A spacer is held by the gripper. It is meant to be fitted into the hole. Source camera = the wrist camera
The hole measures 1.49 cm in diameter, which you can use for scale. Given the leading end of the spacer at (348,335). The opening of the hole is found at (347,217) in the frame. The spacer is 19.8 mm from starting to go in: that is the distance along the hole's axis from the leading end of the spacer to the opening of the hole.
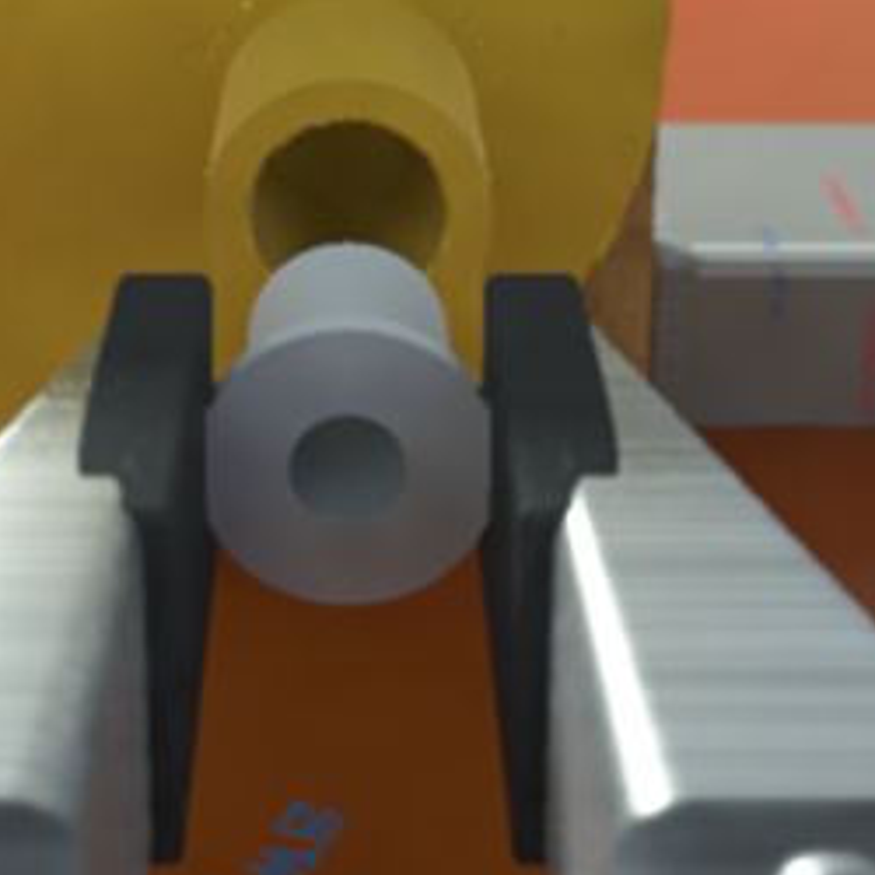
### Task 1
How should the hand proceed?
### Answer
Shift the spacer 1 mm toward the viewer. Then slide it straight in.
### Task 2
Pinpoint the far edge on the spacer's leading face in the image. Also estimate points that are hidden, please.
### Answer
(348,425)
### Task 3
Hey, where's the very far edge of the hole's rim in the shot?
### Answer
(348,308)
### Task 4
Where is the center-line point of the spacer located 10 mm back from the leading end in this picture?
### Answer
(348,401)
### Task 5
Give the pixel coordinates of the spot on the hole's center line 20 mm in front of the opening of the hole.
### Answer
(348,325)
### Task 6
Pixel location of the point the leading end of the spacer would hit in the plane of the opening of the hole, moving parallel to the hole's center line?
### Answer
(347,227)
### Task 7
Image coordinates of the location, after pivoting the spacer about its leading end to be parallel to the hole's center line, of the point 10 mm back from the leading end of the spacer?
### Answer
(348,401)
